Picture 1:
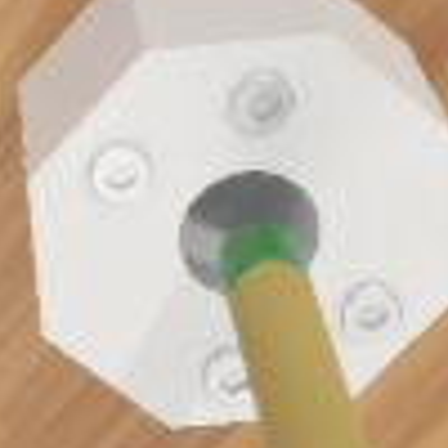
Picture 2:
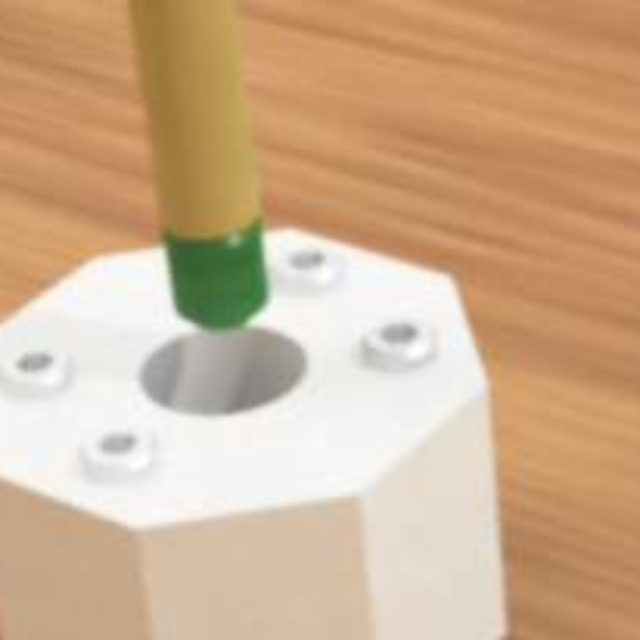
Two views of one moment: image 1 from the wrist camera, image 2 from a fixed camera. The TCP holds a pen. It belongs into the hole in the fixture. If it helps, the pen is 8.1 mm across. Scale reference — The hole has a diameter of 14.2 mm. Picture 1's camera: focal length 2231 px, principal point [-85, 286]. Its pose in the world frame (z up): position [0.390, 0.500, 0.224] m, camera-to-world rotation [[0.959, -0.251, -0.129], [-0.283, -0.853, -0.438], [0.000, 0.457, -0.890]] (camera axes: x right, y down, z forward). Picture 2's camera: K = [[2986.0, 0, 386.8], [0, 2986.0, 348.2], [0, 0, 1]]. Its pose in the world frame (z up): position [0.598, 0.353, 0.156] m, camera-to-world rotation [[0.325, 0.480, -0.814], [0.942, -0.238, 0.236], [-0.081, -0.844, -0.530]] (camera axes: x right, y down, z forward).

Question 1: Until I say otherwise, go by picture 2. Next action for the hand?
It's lined up and straight, so slide it straight in.
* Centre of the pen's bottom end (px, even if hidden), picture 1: [258, 255]
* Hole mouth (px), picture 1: [249, 235]
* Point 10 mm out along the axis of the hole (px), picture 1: [263, 281]
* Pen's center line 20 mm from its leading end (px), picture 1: [289, 357]
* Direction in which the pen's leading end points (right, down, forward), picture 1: [0.00, -0.46, 0.89]
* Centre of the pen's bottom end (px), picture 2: [223, 310]
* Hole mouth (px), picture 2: [223, 369]
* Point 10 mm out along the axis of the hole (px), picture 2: [209, 265]
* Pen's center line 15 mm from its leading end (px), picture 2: [200, 148]
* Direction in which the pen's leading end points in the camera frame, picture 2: [0.09, 0.84, 0.53]
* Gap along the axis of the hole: 5.7 mm
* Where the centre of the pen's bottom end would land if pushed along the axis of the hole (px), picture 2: [230, 369]
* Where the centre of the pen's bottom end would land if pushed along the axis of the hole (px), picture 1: [250, 230]
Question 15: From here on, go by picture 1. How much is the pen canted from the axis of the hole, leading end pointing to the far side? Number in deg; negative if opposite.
0
